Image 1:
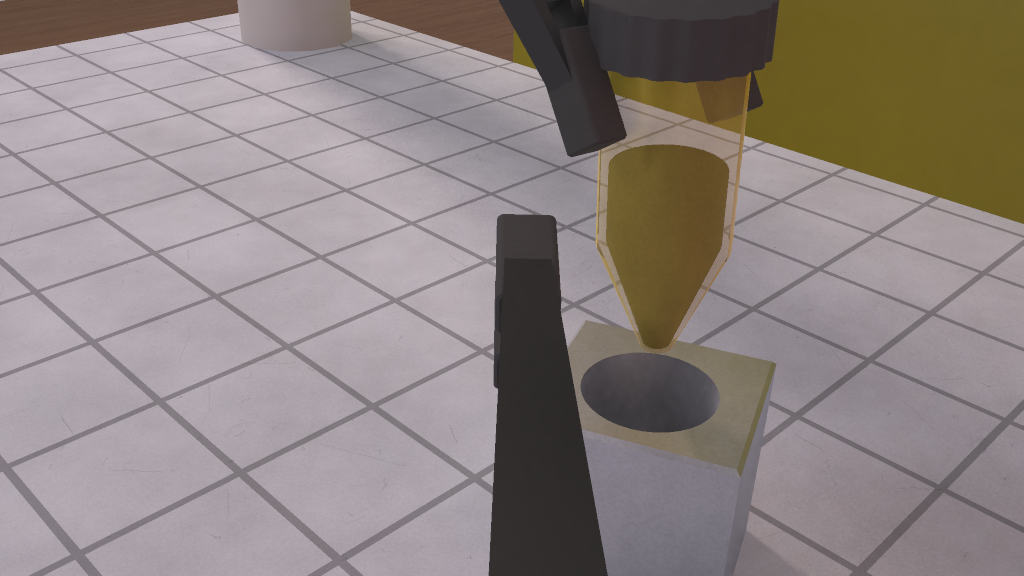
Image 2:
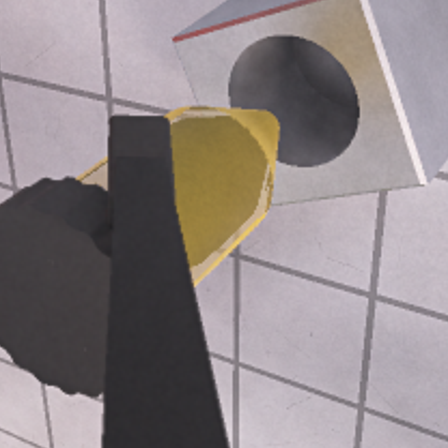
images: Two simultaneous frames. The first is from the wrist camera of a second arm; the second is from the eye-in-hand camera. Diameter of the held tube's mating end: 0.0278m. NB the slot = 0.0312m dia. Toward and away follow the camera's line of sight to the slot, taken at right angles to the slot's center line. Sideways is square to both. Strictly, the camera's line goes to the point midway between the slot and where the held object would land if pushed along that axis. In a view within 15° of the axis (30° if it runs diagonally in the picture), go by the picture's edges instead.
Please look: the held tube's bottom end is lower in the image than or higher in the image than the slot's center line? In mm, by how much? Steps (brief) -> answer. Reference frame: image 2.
Tip at [264, 125], slot at [291, 103]
Gap along the axis ≈ 12.4 mm
Pushed straight in, it lands at [289, 102]
Its miss has a component of 1.5 px toward the top of the picture
Scale that way ≈ 4.56 px/mm
Offset = 1.5 / 4.56 = 0.3 mm
So: 0.3 mm higher
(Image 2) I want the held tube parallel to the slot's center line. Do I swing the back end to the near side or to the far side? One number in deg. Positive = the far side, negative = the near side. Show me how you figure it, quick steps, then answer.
If it were straight, the held tube would be seen about 37° from end-on
It's seen about 34° from end-on
Its back end leans 37 - 34 = 3° to the near side, so its tip points to the far side
So: 3
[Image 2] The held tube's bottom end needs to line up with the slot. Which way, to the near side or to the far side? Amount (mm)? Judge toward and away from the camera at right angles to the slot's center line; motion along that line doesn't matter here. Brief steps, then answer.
Image 2: tip at [264, 125], slot at [291, 103]
Image 1: tip at [656, 344], slot at [649, 390]
Let g be the gap along the axis, d the offset away from image 2's camera, and s the offset downward in image 2
s ≈ -0.3 mm
In image 2 it looks 7.2 mm out along the axis: 0.57 g + 0.82 d = 7.2
In image 1 it looks 10.1 mm out along the axis: 0.83 g + 0.14 d + 0.55 s = 10.1
Solving: g = 12.3 mm, d = 0.2 mm
So: 0.2 mm to the near side
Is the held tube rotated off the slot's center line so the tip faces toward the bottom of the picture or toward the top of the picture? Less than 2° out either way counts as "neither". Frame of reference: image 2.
neither
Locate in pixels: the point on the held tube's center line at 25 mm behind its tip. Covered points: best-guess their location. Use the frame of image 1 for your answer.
[663, 243]
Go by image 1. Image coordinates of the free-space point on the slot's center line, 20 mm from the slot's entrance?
[658, 313]
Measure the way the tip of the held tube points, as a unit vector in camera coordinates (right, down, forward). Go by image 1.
[0.02, 0.86, 0.51]
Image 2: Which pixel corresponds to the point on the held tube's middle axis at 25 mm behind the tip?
[207, 173]
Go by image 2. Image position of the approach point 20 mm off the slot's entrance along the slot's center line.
[249, 141]
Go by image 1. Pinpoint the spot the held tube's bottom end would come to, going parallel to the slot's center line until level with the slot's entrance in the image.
[650, 391]
